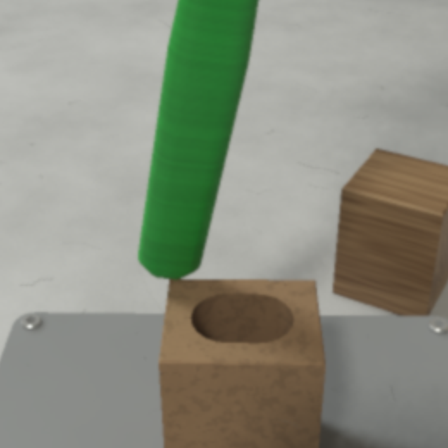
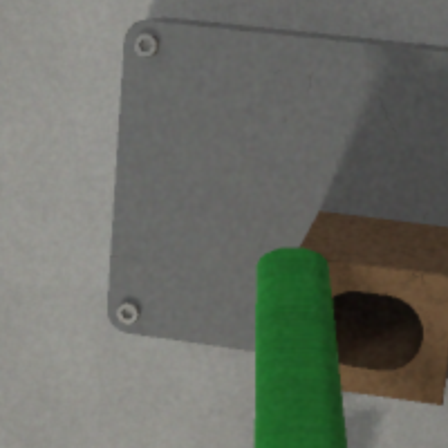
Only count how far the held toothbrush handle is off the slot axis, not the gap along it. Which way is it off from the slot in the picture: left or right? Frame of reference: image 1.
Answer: Left

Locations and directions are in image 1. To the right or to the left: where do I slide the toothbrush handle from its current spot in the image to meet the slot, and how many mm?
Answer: To the right, 15.0 mm

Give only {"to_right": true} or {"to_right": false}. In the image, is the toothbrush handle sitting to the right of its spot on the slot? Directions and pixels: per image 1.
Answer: {"to_right": false}

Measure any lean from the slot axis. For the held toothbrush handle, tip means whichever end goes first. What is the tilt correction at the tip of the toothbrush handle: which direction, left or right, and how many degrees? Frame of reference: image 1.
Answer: Right, 9°

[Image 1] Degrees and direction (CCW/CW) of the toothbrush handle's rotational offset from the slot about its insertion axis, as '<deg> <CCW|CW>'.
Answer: 4 CCW

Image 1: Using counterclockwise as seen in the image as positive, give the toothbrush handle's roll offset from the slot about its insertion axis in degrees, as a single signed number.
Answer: 4

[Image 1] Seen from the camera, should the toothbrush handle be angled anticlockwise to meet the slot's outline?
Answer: No

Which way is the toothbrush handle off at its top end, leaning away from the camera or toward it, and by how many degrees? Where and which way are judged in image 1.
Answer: Toward the camera, 15°

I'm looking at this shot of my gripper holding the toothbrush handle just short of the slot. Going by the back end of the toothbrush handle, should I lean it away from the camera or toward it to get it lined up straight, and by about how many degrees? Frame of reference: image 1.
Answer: Away from the camera, 15°

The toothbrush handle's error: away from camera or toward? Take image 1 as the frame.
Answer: Away from the camera.

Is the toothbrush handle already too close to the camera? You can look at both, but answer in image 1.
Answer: No
